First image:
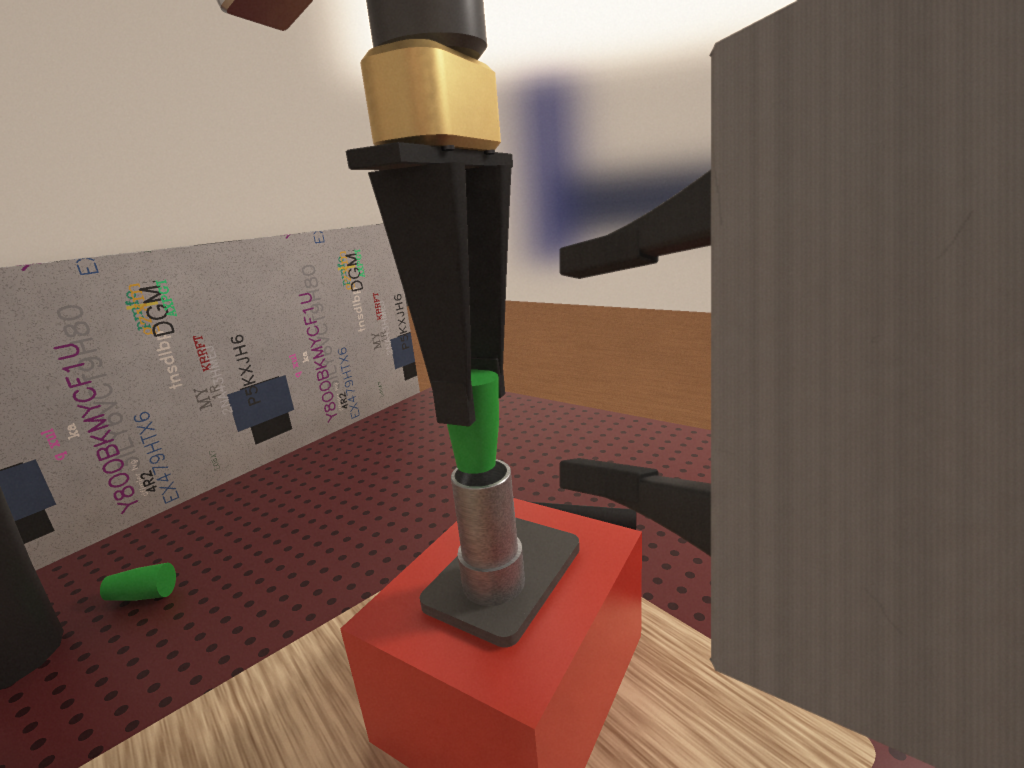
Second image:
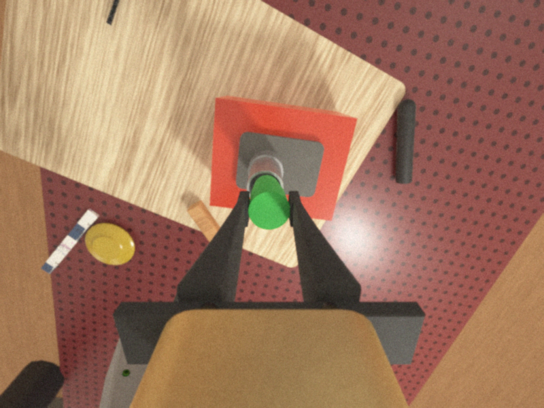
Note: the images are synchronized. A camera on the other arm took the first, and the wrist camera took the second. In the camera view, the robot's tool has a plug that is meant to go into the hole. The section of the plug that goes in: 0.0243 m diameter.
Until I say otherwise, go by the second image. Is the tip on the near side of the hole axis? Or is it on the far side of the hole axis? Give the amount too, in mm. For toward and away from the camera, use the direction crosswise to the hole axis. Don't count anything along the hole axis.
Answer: Near side, 2.7 mm
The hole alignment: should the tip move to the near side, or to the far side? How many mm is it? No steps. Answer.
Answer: Far side, 2.7 mm
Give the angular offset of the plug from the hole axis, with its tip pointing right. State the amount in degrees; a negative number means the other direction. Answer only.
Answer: -3.0
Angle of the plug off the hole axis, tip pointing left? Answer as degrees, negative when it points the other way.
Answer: +3.0
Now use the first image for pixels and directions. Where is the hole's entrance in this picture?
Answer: (480, 472)
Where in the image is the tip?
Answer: (476, 464)
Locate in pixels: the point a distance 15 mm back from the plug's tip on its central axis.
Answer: (474, 435)
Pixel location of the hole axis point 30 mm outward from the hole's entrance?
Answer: (474, 414)
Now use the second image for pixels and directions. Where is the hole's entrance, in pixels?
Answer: (265, 188)
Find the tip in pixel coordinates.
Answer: (266, 186)
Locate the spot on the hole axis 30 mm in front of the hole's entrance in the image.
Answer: (264, 203)
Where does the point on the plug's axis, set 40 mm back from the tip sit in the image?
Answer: (269, 209)
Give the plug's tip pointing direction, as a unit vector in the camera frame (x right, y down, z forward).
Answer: [-0.05, -0.41, 0.91]
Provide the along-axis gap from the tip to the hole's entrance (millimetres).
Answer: 3.4 mm
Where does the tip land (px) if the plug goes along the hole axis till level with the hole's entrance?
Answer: (266, 185)
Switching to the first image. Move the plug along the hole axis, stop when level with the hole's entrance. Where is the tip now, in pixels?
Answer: (476, 470)
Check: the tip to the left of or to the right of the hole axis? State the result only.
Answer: Left
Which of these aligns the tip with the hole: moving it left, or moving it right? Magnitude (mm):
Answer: Right, 1.7 mm
